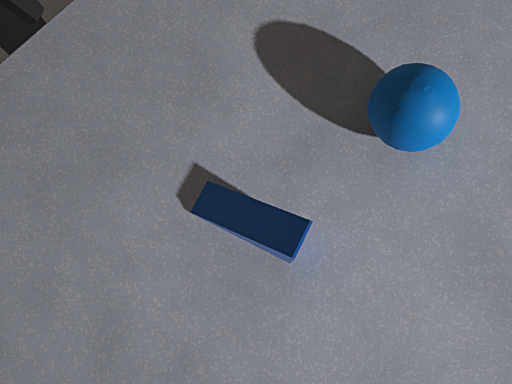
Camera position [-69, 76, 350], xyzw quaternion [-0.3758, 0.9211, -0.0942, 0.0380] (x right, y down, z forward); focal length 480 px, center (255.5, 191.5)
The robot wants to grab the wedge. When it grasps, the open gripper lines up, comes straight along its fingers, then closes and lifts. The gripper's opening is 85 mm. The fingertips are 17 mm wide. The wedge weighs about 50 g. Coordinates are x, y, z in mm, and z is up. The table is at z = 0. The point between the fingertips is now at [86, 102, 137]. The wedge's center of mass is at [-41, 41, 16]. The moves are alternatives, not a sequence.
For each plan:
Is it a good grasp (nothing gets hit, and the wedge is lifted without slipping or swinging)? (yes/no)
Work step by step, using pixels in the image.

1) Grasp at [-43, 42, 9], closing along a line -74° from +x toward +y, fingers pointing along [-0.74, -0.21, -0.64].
Open fingertips: [235, 283] and [291, 178]
Their height above the table: 9 mm
Way in: clear.
The fingers overlap it by 25 mm from their tips.
Width at the pads: 26 mm
Once gripped, the pads press on it head-on.
Weight: about 50 g
Center of mass: [262, 226]
The pads can hold that.
Answer: yes

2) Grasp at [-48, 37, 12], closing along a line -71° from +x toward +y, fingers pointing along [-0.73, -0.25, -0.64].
Open fingertips: [246, 284] and [297, 176]
Their height above the table: 12 mm
Way in: clear.
The fingers overlap it by 26 mm from their tips.
Width at the pads: 26 mm
Once gripped, the pads press on it head-on.
Weight: about 50 g
Center of mass: [262, 226]
The pads can hold that.
Answer: yes

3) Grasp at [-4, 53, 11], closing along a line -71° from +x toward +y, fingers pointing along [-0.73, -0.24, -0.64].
Open fingertips: [186, 256] and [240, 151]
Their height above the table: 11 mm
Way in: clear.
The fingers overlap it by 3 mm from their tips.
Width at the pads: 26 mm
Once gripped, the pads press on it head-on.
Weight: about 50 g
Center of mass: [262, 226]
The pads can hold that.
Answer: yes
